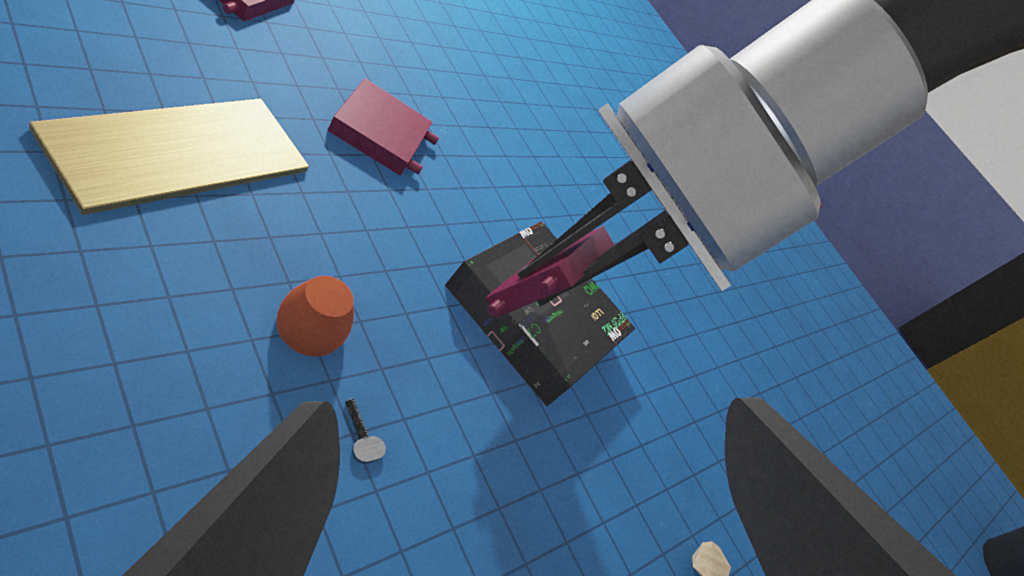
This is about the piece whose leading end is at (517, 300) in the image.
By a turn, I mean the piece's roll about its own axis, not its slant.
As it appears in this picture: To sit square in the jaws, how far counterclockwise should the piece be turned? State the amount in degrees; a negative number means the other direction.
+6
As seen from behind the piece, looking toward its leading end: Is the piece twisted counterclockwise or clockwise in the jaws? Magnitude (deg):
counterclockwise, 6°
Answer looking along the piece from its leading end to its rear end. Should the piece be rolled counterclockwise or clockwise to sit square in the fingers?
counterclockwise
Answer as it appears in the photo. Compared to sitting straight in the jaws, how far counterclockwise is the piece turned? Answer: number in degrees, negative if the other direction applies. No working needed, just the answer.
-6
